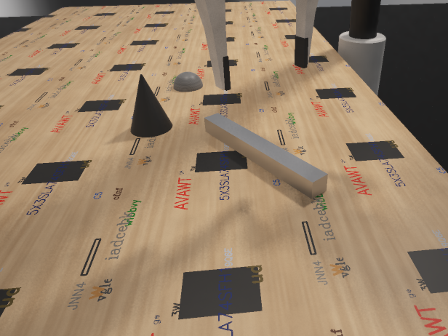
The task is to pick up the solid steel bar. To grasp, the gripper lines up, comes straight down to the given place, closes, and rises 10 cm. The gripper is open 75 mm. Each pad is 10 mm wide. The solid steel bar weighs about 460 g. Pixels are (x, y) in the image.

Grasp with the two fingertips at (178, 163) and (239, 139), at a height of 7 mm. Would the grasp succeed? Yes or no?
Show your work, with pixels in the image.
Way in: a finger hits the solid steel bar at (236, 128).
Answer: No
